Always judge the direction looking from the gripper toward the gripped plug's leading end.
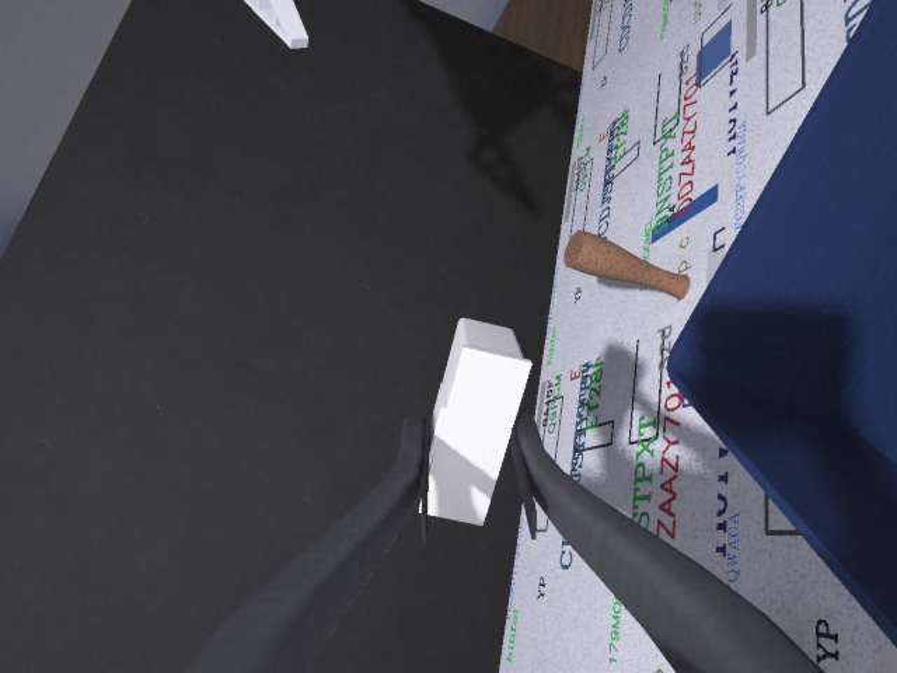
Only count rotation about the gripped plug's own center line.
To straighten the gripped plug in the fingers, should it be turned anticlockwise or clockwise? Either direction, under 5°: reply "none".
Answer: anticlockwise
